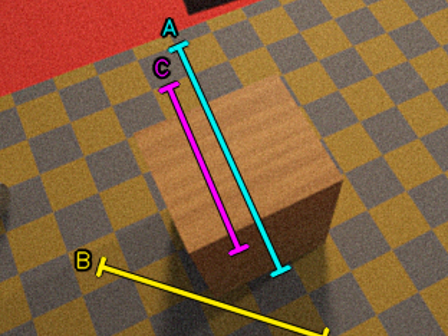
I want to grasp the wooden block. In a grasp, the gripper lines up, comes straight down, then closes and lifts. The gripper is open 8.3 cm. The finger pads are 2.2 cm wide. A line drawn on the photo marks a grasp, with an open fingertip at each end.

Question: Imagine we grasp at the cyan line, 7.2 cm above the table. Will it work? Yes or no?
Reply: No
